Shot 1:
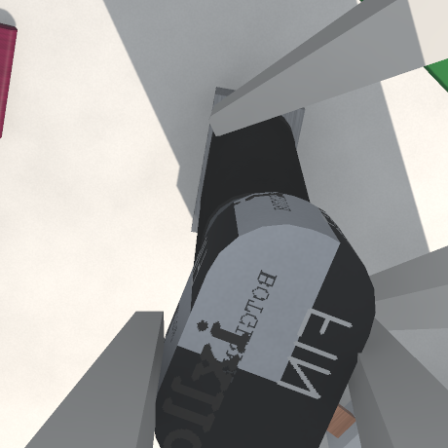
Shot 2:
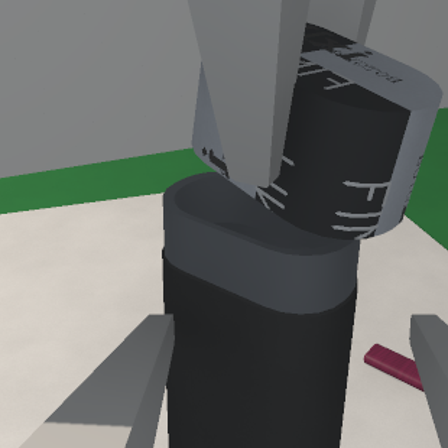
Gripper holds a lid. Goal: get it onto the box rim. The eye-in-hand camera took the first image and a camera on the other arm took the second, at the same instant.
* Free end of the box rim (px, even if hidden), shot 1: (253, 315)
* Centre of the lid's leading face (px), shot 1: (253, 308)
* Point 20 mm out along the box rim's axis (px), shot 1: (255, 362)
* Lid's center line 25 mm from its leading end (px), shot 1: (261, 355)
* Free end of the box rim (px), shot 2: (259, 208)
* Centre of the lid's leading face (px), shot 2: (294, 172)
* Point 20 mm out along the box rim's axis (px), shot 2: (261, 131)
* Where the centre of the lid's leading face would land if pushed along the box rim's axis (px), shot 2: (291, 215)
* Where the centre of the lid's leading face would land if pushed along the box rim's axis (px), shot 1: (252, 284)
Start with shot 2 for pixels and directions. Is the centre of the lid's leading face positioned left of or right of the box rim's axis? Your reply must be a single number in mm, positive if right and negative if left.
8
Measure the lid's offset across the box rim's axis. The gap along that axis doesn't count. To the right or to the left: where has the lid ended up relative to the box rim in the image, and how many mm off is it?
To the right, 8 mm
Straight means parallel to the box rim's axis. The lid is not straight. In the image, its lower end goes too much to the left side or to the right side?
left
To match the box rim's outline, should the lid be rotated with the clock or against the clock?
against
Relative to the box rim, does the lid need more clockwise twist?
No.
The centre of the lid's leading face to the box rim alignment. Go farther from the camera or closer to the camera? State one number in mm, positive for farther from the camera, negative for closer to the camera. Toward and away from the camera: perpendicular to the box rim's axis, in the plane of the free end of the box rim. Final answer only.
3
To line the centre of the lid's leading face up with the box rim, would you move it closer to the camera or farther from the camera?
Farther
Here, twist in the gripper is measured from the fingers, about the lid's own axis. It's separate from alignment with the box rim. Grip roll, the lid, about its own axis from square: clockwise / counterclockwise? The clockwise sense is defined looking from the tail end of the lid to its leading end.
Clockwise
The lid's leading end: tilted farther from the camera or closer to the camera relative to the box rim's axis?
Farther
